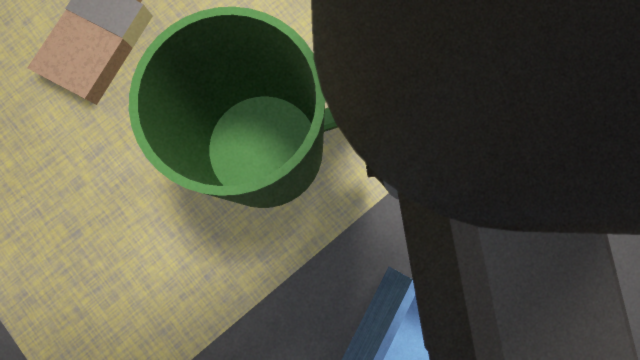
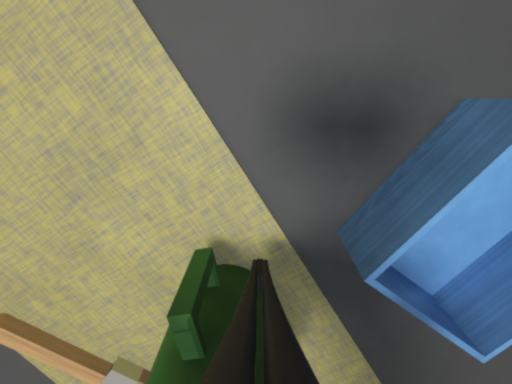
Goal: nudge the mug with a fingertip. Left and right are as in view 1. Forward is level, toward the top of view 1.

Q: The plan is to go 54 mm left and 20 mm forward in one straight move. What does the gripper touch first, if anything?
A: The mug
